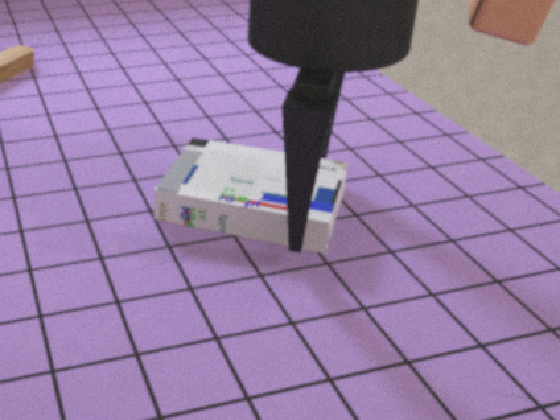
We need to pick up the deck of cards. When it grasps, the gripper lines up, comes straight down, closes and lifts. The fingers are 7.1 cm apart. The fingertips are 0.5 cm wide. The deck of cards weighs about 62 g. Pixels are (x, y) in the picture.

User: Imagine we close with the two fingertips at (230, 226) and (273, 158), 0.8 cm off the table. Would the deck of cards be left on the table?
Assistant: No
